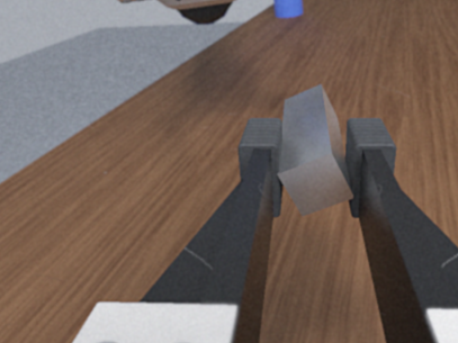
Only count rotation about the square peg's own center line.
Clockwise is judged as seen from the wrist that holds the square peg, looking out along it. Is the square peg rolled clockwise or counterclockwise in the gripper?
Counterclockwise
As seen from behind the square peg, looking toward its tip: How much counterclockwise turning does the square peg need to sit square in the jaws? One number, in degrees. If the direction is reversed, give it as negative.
-25
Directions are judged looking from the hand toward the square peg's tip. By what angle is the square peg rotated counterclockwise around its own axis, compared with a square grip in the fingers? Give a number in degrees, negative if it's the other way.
25
